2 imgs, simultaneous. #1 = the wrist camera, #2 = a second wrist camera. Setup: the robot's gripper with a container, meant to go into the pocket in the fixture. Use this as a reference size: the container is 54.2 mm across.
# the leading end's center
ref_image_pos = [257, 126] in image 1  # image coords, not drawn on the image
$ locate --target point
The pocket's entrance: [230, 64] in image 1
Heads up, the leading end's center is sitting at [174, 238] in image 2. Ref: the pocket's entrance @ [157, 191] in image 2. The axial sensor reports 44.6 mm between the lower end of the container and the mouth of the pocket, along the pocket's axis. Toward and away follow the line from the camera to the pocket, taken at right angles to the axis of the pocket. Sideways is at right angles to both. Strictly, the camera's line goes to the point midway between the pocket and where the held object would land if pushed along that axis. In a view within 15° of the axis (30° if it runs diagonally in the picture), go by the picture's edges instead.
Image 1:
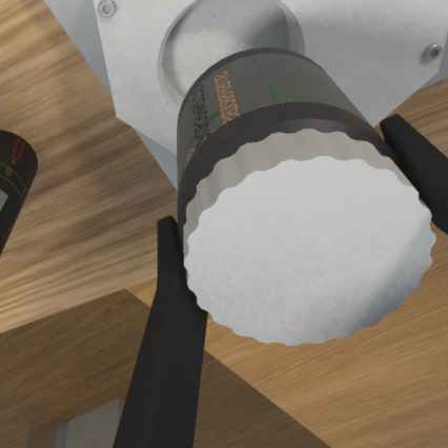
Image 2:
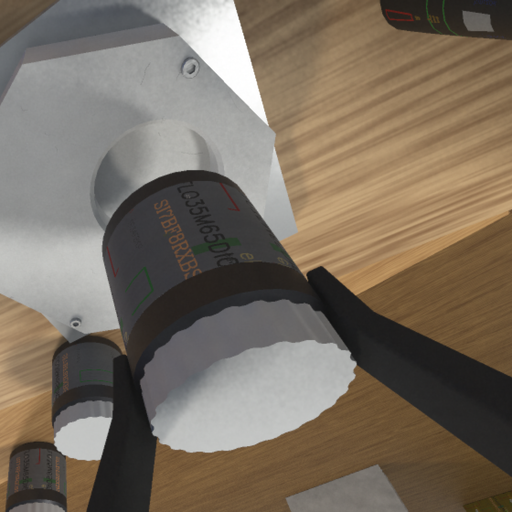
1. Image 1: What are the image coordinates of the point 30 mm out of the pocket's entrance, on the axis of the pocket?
[244, 98]

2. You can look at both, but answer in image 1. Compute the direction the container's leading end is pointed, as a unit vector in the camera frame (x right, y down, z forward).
[0.06, -0.52, 0.85]

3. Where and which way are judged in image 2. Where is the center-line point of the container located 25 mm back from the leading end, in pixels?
[195, 284]

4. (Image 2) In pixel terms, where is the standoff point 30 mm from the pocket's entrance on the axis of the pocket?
[170, 225]

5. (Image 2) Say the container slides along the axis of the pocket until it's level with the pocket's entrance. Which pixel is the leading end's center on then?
[153, 185]

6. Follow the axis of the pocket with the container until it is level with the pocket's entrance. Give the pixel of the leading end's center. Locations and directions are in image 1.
[234, 72]

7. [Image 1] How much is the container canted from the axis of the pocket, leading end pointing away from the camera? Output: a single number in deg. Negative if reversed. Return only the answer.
6.9

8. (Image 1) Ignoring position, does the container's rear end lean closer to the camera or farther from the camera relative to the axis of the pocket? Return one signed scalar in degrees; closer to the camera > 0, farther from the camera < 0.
6.9

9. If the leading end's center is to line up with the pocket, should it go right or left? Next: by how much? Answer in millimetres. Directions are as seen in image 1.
0.4 mm left

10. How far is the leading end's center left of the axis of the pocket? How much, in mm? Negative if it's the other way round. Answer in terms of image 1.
-0.4

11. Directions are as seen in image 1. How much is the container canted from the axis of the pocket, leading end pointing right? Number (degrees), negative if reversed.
1.4

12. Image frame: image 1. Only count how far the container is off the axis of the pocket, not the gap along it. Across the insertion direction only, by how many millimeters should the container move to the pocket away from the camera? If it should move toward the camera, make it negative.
-3.7 mm

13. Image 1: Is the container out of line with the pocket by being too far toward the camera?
No
